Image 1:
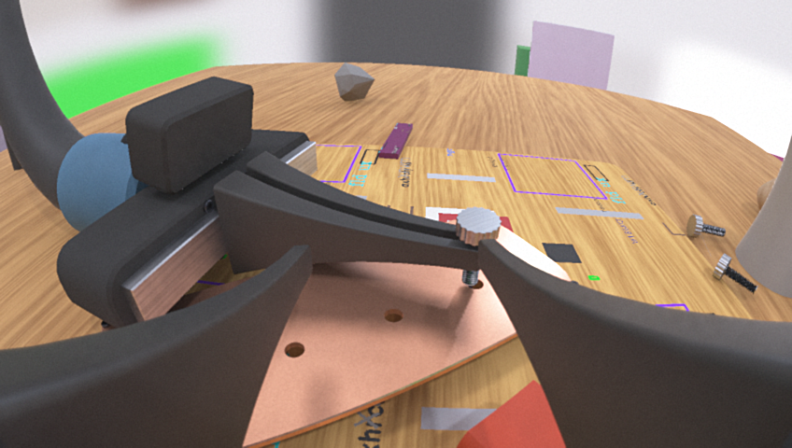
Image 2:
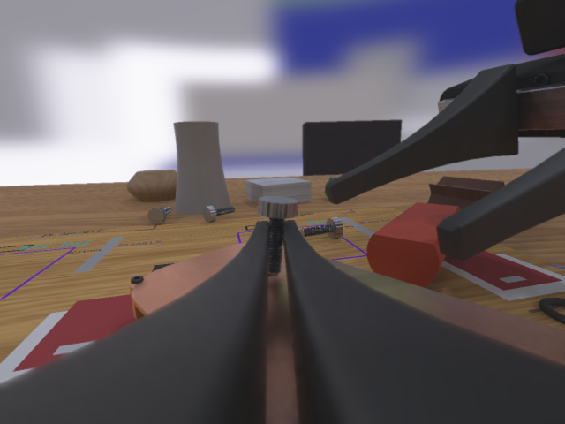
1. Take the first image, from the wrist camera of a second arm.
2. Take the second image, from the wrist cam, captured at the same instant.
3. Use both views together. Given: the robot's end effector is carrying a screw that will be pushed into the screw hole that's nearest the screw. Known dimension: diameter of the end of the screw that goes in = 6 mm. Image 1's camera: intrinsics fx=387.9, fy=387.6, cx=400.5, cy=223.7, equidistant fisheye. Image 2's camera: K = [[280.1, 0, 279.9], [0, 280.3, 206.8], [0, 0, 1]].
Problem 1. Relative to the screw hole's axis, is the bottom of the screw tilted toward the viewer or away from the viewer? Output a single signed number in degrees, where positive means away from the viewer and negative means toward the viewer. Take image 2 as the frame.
0

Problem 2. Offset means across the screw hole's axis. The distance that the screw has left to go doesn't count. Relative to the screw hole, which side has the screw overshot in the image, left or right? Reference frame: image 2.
Right

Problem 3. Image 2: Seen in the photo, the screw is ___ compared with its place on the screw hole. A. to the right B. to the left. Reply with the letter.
A

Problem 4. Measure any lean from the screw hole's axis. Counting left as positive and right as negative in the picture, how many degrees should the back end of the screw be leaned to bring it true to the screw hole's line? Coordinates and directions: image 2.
6°

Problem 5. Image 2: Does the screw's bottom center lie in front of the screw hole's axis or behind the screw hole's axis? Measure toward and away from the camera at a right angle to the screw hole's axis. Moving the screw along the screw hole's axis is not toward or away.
In front

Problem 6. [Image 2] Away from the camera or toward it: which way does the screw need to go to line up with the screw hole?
away
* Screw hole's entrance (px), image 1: [475, 283]
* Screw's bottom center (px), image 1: [469, 280]
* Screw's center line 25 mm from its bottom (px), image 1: [478, 224]
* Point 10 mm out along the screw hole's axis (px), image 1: [479, 261]
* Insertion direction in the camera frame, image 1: [-0.02, 0.86, 0.51]
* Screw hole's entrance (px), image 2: [270, 273]
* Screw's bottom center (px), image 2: [273, 271]
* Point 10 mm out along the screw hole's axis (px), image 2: [269, 248]
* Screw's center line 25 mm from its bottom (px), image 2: [278, 205]
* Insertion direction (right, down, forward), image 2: [0.03, 0.98, 0.21]
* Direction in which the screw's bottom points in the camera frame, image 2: [-0.07, 0.98, 0.21]
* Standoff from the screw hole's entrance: 0.21 cm
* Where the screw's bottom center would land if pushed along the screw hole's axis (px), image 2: [273, 276]
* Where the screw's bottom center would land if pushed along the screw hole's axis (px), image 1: [468, 284]

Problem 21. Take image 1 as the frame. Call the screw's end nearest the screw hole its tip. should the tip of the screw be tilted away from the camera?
no

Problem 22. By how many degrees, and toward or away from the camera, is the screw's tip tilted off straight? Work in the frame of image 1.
6 degrees, away from the camera.

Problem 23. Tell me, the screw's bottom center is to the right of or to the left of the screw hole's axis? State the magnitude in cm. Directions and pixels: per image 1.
Left, 0.23 cm

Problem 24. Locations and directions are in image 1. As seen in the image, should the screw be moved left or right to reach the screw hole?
Right
